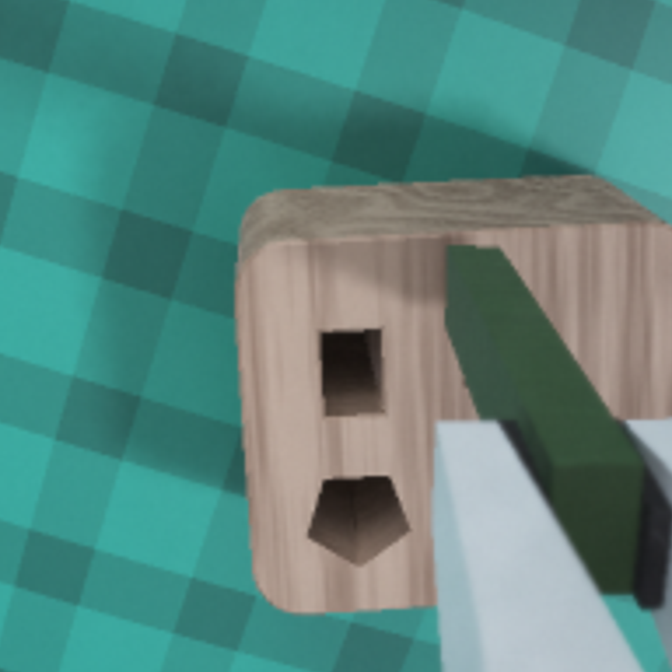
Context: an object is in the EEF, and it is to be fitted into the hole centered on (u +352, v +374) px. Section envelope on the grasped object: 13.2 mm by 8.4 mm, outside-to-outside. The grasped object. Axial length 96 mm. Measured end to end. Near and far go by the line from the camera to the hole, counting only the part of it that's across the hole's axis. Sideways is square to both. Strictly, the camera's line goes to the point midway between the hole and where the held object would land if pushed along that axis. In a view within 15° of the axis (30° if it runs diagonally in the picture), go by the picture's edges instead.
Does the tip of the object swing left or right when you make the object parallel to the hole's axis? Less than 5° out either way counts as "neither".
neither
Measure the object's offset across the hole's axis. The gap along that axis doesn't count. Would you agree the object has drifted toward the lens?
Yes
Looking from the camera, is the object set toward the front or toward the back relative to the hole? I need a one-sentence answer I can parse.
It is set toward the front.
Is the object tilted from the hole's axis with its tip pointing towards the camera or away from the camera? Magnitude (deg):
away, 1°
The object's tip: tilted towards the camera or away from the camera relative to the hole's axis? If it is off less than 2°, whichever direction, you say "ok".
ok
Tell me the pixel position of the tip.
(472, 286)
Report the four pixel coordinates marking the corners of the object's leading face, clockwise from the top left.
(447, 245), (499, 246), (496, 326), (444, 326)
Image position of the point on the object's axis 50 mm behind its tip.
(519, 381)
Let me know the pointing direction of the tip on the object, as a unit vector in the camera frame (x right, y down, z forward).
[0.02, -0.24, 0.97]
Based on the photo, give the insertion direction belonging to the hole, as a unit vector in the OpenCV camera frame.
[-0.02, -0.25, 0.97]
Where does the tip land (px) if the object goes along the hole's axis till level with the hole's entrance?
(465, 275)
